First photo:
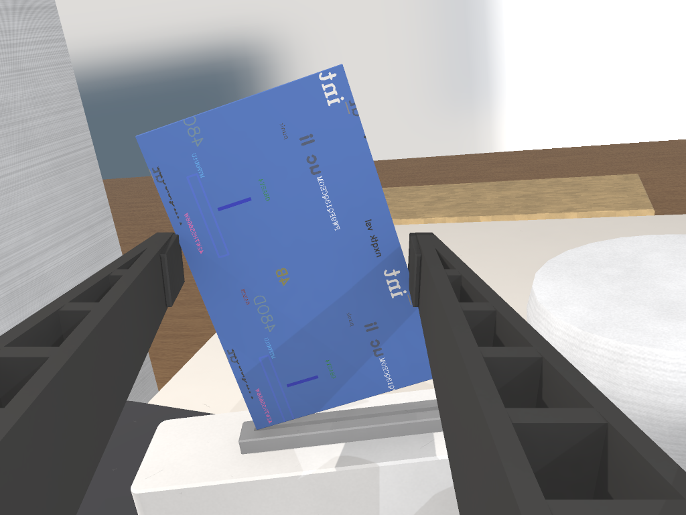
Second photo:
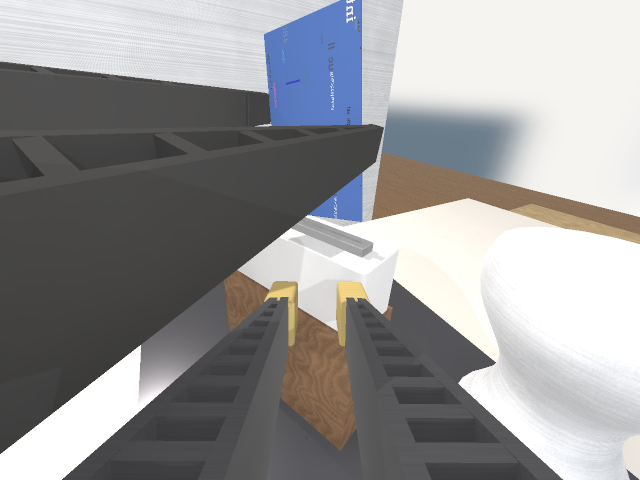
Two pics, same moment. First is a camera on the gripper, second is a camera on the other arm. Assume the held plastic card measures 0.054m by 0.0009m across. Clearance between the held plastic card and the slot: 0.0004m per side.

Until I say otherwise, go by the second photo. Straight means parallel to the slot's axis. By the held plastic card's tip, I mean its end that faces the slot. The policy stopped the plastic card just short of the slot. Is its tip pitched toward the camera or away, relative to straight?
Its tip is pitched toward the camera.
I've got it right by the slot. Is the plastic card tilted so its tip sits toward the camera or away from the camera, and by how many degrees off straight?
Tip toward the camera, 10°
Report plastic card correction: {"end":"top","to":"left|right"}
{"end":"top","to":"right"}
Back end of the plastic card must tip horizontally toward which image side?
Right
